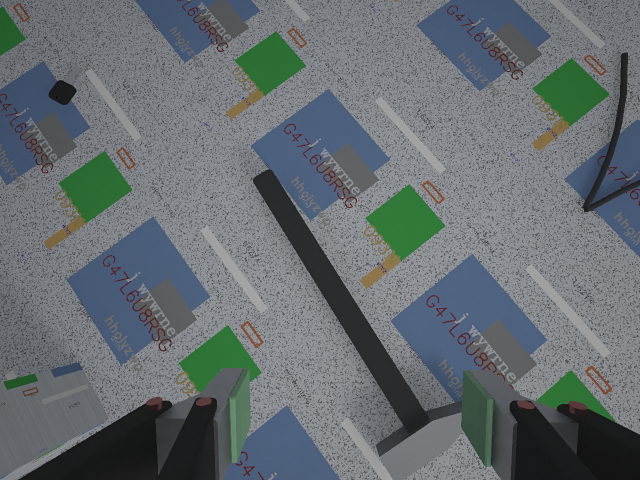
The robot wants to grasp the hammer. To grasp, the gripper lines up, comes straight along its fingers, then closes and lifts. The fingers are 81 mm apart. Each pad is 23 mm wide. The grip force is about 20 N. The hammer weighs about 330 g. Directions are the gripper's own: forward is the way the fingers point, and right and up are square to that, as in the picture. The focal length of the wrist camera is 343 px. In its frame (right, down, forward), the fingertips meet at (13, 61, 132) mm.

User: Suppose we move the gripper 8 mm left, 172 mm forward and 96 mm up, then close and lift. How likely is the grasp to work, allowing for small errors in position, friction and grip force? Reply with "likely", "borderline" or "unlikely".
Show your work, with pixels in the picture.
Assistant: Open fingertips: (284, 180) and (378, 180)
Their height above the table: 32 mm
Way in: clear.
Between the pads: nothing. They close 12 mm short of it.
Answer: unlikely

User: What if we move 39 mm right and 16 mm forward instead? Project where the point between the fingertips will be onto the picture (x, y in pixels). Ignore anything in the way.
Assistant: (444, 378)

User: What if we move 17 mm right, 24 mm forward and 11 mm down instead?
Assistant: (388, 391)

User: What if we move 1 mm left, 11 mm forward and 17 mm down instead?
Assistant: (350, 422)

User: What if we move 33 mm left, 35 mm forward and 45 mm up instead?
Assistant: (280, 266)

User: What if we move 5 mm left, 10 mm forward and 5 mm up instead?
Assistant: (340, 373)

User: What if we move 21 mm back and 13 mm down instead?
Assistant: (359, 470)

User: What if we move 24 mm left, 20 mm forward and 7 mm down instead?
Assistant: (298, 386)

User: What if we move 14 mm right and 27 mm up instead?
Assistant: (392, 328)
